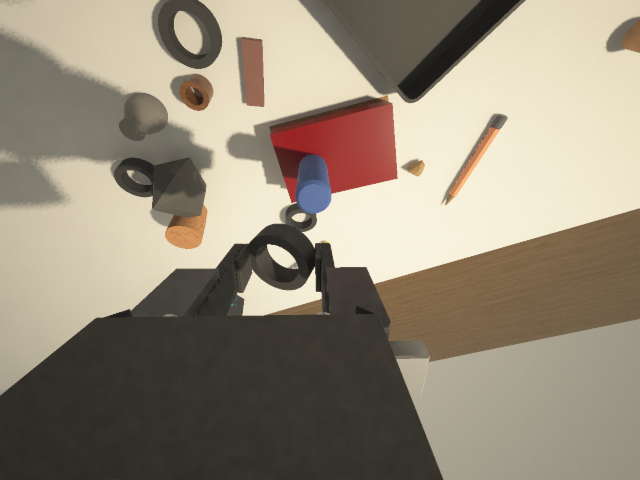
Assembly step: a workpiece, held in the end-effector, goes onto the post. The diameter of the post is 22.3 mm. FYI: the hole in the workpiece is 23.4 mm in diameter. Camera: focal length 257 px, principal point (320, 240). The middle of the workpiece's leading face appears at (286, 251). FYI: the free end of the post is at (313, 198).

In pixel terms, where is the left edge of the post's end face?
(298, 197)
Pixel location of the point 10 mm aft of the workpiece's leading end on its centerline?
(278, 262)
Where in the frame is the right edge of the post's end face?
(328, 199)
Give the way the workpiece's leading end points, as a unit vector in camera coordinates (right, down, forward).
[0.34, -0.53, 0.78]
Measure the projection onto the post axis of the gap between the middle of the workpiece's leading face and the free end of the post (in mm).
33 mm
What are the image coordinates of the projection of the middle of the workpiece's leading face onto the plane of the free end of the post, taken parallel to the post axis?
(291, 220)
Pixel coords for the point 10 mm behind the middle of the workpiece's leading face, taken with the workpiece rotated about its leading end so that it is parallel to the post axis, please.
(285, 262)
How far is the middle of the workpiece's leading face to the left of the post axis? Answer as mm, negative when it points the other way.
13
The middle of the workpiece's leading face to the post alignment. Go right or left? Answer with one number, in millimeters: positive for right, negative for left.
13
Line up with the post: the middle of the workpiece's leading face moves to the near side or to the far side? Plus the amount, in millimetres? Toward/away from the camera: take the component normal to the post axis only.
near side, 16 mm
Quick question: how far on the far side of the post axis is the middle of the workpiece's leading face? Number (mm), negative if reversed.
16
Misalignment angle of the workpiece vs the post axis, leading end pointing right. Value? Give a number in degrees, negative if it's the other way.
21
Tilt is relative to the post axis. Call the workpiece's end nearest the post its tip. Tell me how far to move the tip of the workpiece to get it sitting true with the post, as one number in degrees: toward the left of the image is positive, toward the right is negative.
21°
